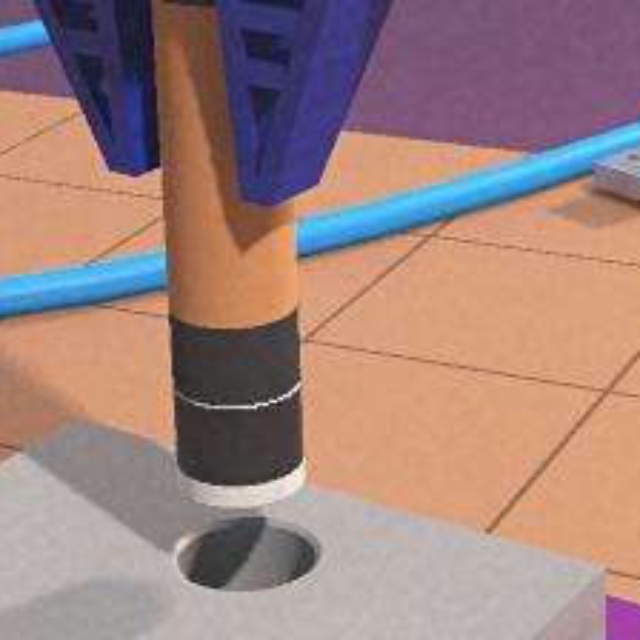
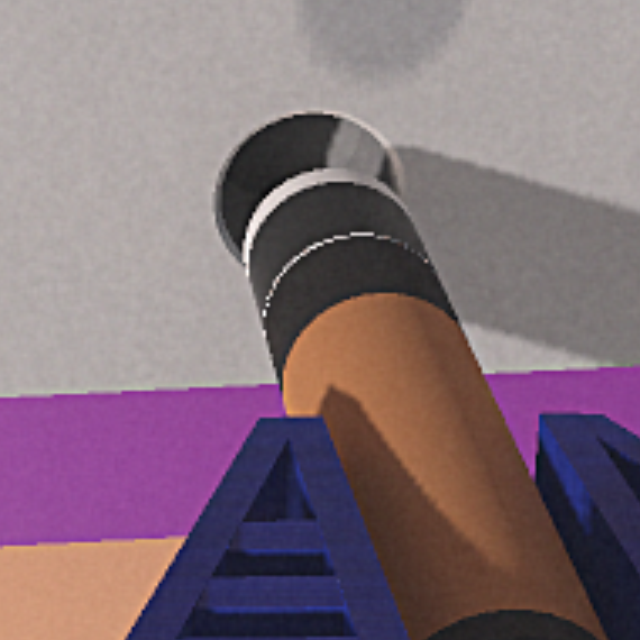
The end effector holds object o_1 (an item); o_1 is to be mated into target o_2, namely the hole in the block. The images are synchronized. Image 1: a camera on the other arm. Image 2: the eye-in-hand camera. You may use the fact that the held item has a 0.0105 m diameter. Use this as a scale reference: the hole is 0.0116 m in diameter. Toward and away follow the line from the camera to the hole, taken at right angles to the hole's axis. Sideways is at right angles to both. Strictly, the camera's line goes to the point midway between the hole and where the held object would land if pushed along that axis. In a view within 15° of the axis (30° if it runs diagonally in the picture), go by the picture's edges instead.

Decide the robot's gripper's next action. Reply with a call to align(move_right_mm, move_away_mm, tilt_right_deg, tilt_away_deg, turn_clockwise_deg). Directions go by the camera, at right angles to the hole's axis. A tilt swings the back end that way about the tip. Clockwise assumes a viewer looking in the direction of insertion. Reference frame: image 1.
align(0.1, 0.2, 0, 0, 0)
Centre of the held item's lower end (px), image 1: [241, 481]
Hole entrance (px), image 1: [246, 553]
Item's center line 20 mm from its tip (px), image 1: [230, 253]
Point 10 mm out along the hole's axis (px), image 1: [241, 442]
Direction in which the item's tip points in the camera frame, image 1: [0.04, 0.97, 0.23]
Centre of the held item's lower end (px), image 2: [328, 244]
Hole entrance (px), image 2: [310, 199]
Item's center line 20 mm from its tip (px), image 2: [395, 426]
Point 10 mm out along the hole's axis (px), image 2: [338, 275]
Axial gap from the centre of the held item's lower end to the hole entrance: 6.6 mm
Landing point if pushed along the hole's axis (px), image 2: [310, 196]
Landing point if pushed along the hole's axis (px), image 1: [245, 554]
